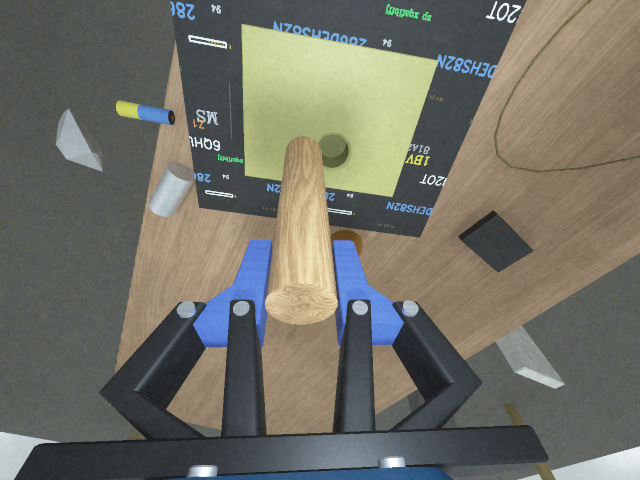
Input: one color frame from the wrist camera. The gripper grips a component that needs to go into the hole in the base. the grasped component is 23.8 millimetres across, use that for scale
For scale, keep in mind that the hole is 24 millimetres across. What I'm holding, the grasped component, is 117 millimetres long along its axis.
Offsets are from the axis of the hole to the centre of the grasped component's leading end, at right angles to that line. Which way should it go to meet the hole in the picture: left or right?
Right
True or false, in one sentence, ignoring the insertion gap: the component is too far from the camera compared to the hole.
False, it is not too far from the camera.
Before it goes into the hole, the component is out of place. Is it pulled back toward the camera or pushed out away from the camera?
Pulled back
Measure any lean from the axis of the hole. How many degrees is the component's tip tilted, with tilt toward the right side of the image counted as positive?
-4°
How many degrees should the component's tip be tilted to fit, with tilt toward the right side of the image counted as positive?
4°
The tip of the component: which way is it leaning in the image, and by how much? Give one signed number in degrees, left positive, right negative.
4°
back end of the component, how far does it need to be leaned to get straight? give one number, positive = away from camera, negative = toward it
-7°
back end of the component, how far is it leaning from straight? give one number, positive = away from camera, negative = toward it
+7°
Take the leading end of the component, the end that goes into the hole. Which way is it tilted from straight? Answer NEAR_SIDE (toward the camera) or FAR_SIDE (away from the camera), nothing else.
NEAR_SIDE
